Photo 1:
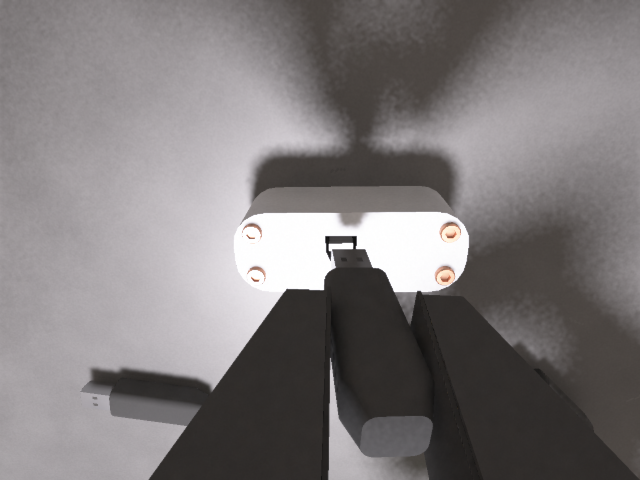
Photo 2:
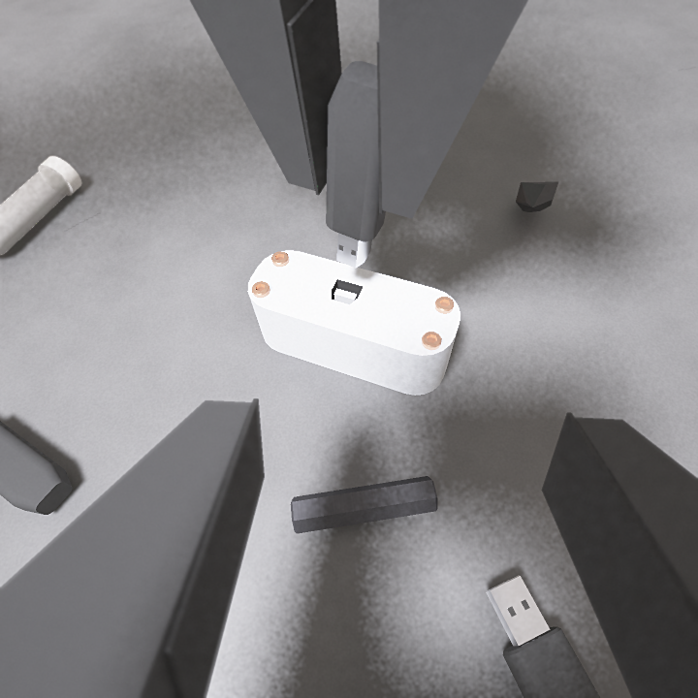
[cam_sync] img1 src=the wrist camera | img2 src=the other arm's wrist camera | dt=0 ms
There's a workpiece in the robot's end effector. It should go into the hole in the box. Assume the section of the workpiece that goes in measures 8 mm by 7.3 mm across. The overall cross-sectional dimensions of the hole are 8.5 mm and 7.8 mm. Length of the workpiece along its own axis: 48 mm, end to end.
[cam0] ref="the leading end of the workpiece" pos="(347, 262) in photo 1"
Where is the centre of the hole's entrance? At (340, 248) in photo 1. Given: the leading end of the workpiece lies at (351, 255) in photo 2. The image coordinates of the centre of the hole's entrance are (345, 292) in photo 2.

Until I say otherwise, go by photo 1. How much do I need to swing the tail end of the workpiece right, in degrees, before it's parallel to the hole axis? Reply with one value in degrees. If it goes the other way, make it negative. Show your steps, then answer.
Tip at (347, 262)
30 mm back along its center line: (370, 343)
If it were straight, that would be at (352, 344)
The difference has a component of 17.8 px right
At about 5.93 px/mm, that's 17.8 / 5.93 = 3.0 mm
Its tail end leans asin(3.0 / 30) = 6° that way, so its tip points left
Answer: -6

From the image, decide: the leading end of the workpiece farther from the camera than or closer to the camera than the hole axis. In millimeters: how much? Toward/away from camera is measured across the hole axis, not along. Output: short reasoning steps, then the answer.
Photo 1: tip at (347, 262), hole at (340, 248)
Photo 2: tip at (351, 255), hole at (345, 292)
Let g be the gap along the axis, d the offset away from photo 1's camera, and s the offset to the right in photo 1
s ≈ 1.5 mm
In photo 1 it looks 3.3 mm out along the axis: 0.43 g + 0.9 d - 0.01 s = 3.3
In photo 2 it looks 9.7 mm out along the axis: 0.64 g - 0.71 d - 0.29 s = 9.7
Solving: g = 13.0 mm, d = -2.5 mm
Answer: 2.5 mm closer

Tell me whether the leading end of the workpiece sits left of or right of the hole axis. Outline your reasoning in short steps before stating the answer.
Tip at (347, 262), hole at (340, 248)
Gap along the axis ≈ 13.0 mm
Pushed straight in, it lands at (346, 239)
Its miss has a component of 5.6 px right
Scale that way ≈ 3.72 px/mm
Offset = 5.6 / 3.72 = 1.5 mm
Answer: right

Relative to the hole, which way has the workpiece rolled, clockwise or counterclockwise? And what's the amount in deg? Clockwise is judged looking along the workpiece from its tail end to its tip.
3° clockwise
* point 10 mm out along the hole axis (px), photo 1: (341, 266)
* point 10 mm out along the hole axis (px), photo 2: (343, 269)
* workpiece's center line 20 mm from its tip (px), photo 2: (357, 197)
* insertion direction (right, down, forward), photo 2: [0.04, 0.54, 0.84]
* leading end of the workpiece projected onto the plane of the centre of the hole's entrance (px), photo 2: (353, 287)

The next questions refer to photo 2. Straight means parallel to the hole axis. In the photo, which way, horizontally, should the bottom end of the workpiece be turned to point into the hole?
Right

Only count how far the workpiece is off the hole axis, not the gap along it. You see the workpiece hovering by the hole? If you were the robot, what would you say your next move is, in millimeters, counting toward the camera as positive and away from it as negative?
+1.8 mm

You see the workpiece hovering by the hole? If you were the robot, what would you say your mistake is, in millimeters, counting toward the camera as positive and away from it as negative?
-1.8 mm
